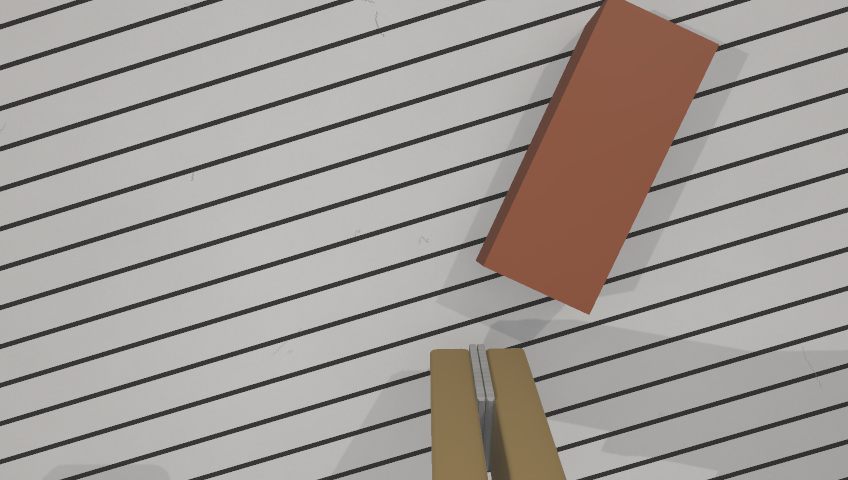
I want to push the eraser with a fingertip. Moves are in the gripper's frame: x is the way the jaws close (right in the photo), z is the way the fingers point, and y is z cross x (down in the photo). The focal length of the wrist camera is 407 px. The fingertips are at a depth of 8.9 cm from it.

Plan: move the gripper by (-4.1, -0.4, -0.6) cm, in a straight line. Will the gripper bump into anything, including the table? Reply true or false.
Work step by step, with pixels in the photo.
Path of the gripper's tip: (474, 378) to (274, 385)
Height above the table: 0.8 cm to 1.5 cm
Nothing is in the way.
Answer: false

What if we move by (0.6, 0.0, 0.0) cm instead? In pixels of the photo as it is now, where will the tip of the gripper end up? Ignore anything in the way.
(500, 378)
